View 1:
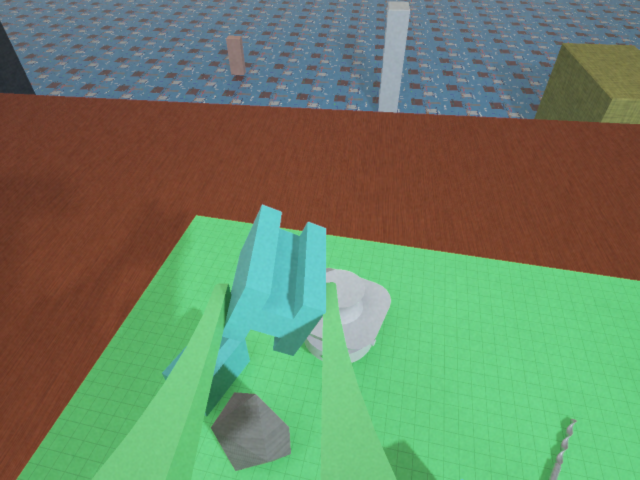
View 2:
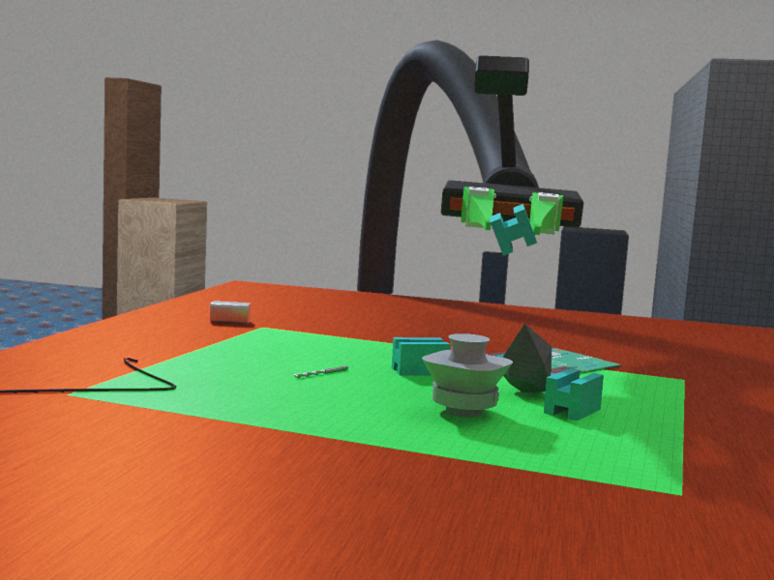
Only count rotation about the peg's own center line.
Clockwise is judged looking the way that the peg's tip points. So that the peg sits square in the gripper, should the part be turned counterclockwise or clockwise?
counterclockwise

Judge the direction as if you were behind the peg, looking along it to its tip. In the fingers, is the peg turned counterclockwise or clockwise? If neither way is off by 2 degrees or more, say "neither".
clockwise

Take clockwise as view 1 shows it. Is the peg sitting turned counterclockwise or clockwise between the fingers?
clockwise

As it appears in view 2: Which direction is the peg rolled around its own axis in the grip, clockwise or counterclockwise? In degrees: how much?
counterclockwise, 27 degrees
